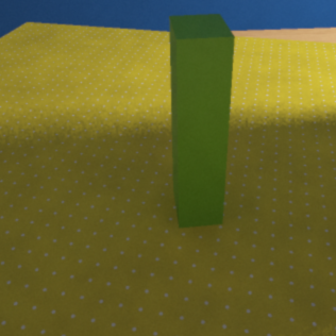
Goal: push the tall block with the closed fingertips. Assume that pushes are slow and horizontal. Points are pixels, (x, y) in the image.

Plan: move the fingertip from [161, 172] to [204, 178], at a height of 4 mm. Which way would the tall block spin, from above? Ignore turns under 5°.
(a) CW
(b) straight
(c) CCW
a
